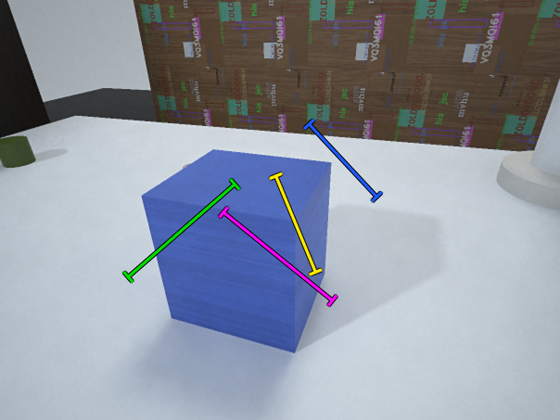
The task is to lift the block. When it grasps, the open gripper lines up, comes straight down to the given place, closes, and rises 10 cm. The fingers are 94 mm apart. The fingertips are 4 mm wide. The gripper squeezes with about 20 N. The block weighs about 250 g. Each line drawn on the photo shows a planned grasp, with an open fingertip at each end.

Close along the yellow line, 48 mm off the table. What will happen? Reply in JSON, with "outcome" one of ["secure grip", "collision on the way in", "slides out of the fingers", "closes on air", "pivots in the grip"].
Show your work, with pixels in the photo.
Open fingertips: [275, 176] and [315, 272]
Way in: clear.
The fingers overlap it by 22 mm from their tips.
They meet a corner or a slope.
That's too steep for friction to hold.
Answer: {"outcome": "slides out of the fingers"}
